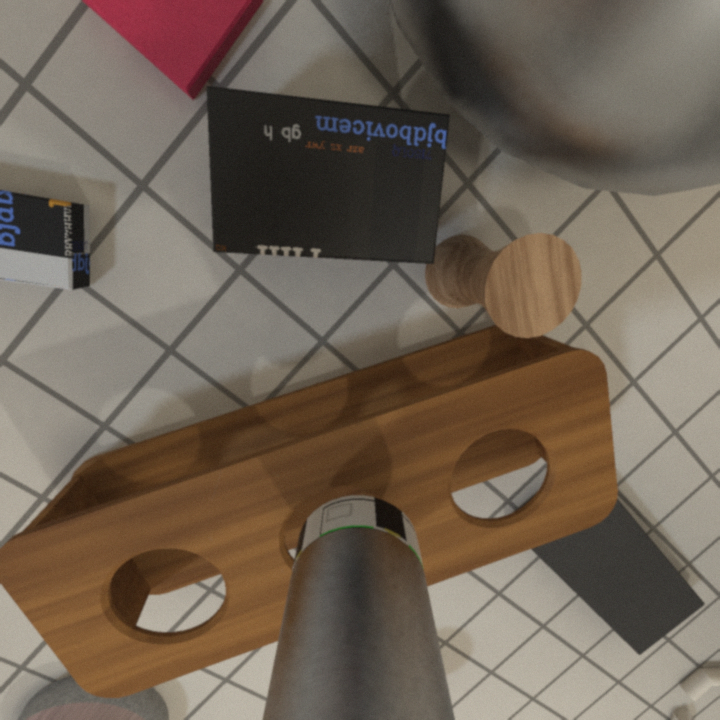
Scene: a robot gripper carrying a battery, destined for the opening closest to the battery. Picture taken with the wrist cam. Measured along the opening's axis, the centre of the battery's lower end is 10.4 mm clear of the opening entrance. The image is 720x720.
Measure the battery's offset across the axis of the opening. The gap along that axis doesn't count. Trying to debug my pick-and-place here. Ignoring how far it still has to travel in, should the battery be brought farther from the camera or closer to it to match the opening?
Farther
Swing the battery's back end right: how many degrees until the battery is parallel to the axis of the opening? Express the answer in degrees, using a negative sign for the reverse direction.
7.9
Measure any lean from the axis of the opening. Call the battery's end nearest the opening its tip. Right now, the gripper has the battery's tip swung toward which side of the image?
Right
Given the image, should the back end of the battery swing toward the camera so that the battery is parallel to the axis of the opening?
No
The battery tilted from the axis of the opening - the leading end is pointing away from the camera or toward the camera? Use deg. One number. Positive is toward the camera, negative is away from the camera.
-2.1
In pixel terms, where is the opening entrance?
(339, 537)
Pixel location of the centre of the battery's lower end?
(357, 546)
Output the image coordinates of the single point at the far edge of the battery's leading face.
(365, 593)
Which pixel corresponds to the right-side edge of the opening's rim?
(391, 525)
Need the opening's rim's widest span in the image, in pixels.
110 px
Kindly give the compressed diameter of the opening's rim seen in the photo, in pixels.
89 px
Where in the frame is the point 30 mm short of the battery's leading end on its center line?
(358, 694)
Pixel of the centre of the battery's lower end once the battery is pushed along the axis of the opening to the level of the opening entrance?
(351, 515)
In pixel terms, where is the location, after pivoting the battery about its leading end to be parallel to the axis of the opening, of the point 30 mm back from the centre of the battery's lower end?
(387, 694)
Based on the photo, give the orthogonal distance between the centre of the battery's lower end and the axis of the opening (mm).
6.8 mm
